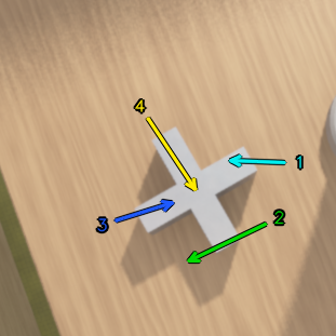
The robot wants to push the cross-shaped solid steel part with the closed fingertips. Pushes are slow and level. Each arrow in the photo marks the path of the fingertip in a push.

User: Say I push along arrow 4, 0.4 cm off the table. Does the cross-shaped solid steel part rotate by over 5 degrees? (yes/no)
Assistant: no
